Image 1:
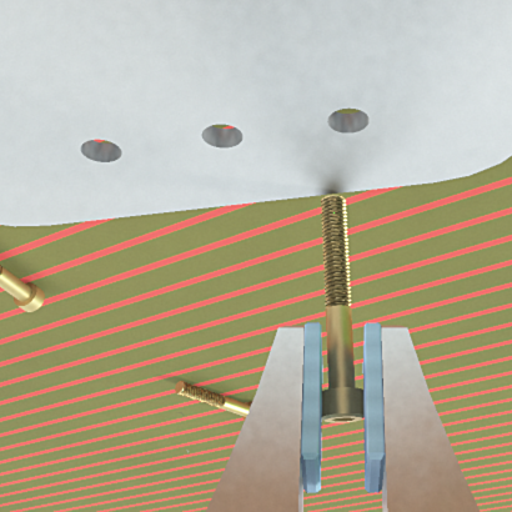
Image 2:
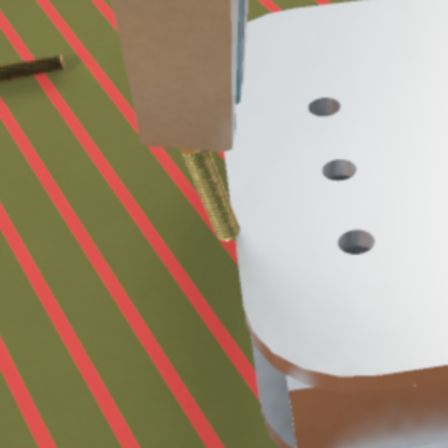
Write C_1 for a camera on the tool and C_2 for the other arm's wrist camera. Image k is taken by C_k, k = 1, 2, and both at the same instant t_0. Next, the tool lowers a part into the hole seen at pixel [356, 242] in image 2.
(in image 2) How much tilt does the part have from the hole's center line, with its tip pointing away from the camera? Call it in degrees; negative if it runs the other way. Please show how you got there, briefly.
Tip at (228, 232)
10 mm back along its center line: (202, 168)
If it were straight, that would be at (217, 165)
The difference has a component of 0.3 px toward the camera
At about 5.56 px/mm, that's 0.3 / 5.56 = 0.1 mm
Its back end leans asin(0.1 / 10) = 1° that way, so its tip points away from the camera
Answer: 1
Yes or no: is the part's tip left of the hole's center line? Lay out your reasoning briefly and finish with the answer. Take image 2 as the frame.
Tip at (228, 232), hole at (356, 242)
Gap along the axis ≈ 0.4 mm
Pushed straight in, it lands at (229, 235)
Its miss has a component of 125.4 px left
Scale that way ≈ 8.6 px/mm
Offset = 125.4 / 8.6 = 14.6 mm
Answer: Yes
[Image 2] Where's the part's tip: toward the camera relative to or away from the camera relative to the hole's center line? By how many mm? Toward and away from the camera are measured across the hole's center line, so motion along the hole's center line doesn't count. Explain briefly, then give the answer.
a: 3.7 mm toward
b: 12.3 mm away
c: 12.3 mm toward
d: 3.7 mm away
Image 2: tip at (228, 232), hole at (356, 242)
Image 1: tip at (333, 199), hole at (348, 120)
Let g be the gap along the axis, d the offset away from image 2's camera, and s the offset to the right in image 2
s ≈ -14.6 mm
In image 2 it looks 2.1 mm out along the axis: 0.74 g + 0.67 d + 0.05 s = 2.1
In image 1 it looks -2.1 mm across the axis (right is positive): -0.99 d - 0.11 s = -2.1
Solving: g = 0.4 mm, d = 3.7 mm
Answer: d
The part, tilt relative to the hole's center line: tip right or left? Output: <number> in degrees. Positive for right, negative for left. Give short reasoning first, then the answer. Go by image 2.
Tip at (228, 232)
10 mm back along its center line: (202, 168)
If it were straight, that would be at (217, 165)
The difference has a component of 15.2 px left
At about 9.07 px/mm, that's 15.2 / 9.07 = 1.7 mm
Its back end leans asin(1.7 / 10) = 10° that way, so its tip points right
Answer: 10
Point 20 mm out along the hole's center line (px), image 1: (353, 295)
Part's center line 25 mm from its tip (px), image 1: (343, 417)
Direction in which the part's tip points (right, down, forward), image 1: [-0.05, -0.91, 0.42]
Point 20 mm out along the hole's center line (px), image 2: (346, 99)
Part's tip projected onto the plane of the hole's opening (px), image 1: (333, 196)
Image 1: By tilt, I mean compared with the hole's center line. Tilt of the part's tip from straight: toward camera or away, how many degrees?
Toward, 10°
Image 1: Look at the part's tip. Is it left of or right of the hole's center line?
Left
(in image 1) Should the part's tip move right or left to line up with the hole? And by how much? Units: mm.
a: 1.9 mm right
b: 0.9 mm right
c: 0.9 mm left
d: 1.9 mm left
a
